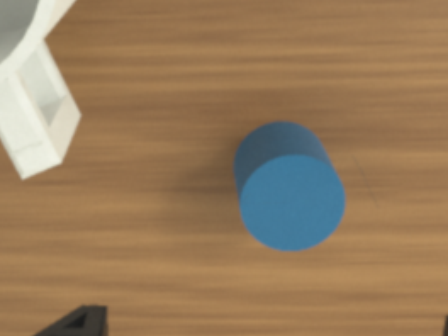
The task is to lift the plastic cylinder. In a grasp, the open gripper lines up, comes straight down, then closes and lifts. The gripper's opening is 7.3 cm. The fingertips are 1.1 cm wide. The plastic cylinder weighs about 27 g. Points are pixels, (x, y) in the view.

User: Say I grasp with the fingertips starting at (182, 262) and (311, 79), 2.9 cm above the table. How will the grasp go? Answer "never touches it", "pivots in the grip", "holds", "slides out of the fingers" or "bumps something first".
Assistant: slides out of the fingers
